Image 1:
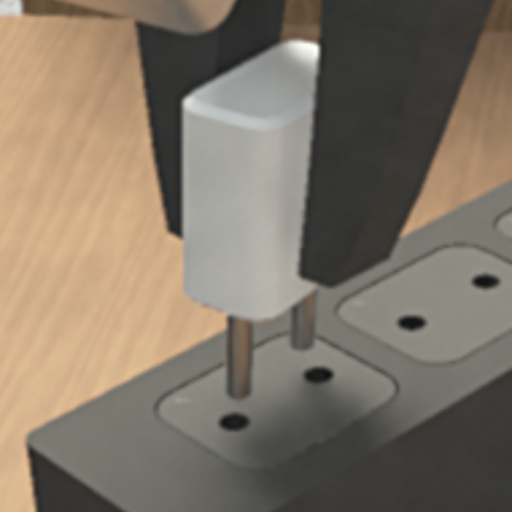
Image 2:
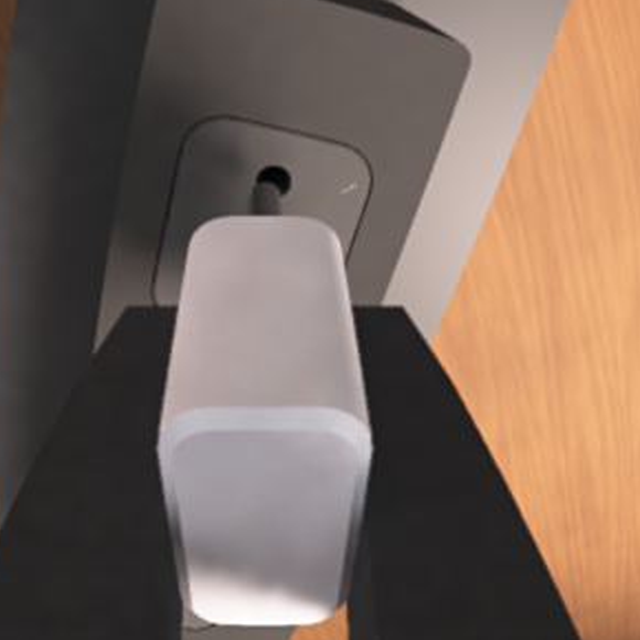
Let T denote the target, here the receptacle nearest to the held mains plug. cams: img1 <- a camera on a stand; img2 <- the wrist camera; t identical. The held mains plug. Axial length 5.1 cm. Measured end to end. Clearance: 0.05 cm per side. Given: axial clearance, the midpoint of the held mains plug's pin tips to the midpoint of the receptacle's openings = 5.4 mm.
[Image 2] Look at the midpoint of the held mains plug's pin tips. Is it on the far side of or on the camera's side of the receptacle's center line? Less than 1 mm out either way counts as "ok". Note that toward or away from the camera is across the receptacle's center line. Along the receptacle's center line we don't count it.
ok

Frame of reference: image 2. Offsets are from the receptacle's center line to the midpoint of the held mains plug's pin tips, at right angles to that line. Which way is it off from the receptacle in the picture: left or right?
Right

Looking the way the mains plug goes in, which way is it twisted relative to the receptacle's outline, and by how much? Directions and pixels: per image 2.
Counterclockwise, 14°

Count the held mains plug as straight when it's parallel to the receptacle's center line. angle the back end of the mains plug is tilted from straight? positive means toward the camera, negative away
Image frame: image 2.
-5°

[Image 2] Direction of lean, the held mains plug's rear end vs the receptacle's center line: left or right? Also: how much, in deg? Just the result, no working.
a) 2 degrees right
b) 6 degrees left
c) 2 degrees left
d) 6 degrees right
c

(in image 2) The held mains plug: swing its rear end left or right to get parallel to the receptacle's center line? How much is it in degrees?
Right, 2 degrees

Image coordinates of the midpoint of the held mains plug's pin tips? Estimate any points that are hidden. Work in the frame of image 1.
[270, 369]

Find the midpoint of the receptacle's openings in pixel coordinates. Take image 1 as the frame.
[276, 398]

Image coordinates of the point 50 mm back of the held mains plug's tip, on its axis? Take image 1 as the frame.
[279, 84]

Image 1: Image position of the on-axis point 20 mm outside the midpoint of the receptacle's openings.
[272, 295]

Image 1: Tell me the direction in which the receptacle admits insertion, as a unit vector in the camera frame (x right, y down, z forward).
[0.05, 0.82, 0.57]

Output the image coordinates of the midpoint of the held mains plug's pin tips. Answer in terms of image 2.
[264, 254]

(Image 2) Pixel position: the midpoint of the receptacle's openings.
[257, 239]

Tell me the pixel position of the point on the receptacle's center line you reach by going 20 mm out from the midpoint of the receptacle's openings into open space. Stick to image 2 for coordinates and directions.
[261, 304]

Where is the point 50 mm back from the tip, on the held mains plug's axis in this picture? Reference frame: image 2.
[264, 535]

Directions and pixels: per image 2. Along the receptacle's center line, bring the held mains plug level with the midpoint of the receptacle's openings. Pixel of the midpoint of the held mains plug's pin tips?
[263, 238]

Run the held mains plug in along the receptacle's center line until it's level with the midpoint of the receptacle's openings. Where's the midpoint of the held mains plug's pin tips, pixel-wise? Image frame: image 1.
[272, 396]
